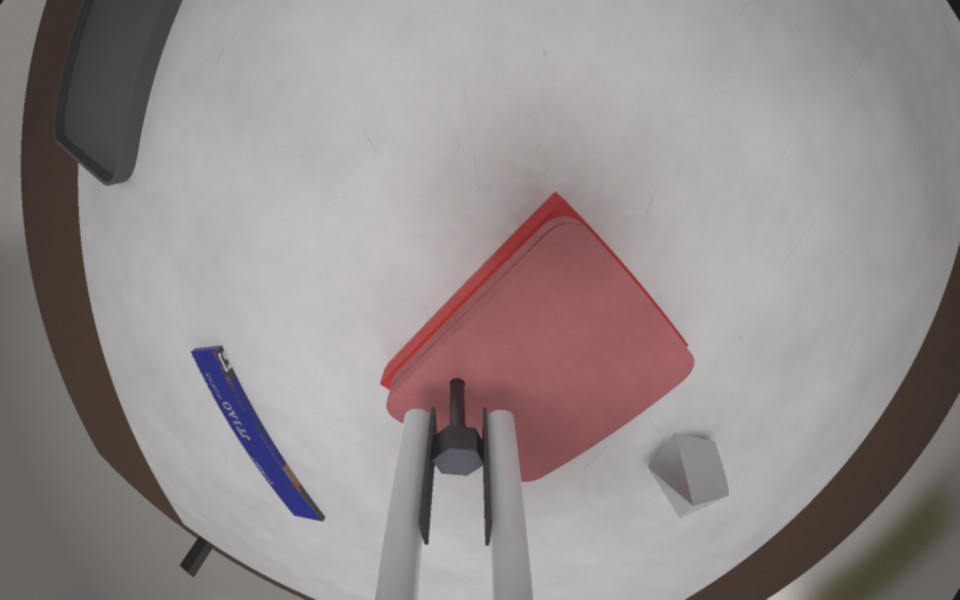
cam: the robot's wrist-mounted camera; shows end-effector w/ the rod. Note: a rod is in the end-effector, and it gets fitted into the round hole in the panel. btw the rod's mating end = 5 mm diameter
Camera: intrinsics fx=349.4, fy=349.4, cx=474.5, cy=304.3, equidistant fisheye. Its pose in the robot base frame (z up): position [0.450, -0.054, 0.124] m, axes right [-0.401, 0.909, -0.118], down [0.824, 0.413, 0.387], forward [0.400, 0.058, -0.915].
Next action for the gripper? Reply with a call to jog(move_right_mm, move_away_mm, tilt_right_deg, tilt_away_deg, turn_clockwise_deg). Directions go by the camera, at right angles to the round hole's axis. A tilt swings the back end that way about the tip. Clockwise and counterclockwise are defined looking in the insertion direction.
jog(0.1, -0.5, -2, 1, 0)
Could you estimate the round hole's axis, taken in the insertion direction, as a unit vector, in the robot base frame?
[-0.05, -0.16, -0.99]
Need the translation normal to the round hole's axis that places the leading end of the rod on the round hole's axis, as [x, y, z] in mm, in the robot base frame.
[-0.5, -0.1, 0.0]
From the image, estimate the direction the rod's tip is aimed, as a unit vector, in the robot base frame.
[-0.02, -0.19, -0.98]
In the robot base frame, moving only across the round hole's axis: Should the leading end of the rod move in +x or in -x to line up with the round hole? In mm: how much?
0.5 mm -x
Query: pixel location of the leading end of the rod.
[457, 385]
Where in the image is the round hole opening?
[457, 383]
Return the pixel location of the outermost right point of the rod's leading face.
[464, 385]
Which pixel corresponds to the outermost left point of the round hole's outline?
[449, 383]
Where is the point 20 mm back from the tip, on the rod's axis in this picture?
[457, 428]
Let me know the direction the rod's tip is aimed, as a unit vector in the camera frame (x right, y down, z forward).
[-0.05, -0.48, 0.88]
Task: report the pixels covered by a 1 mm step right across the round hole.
2.9
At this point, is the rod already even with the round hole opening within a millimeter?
yes
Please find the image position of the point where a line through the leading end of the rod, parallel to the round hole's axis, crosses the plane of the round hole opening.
[457, 384]
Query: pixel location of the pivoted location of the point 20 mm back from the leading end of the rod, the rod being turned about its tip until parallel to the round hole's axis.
[455, 429]
